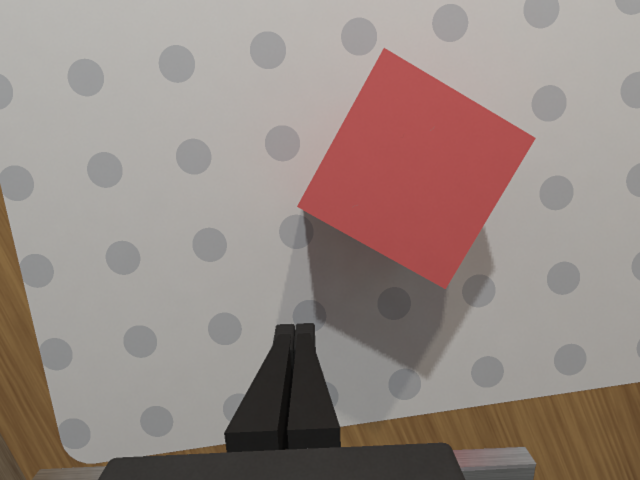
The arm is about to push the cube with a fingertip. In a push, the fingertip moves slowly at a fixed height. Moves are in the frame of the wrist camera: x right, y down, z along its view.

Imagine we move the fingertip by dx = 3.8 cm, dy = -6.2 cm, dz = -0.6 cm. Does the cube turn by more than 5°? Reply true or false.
false

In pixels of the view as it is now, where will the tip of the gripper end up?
[387, 193]

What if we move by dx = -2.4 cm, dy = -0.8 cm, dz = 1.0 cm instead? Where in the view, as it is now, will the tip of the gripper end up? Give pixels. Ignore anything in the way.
[243, 317]

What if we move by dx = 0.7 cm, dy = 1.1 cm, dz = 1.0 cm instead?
[312, 360]
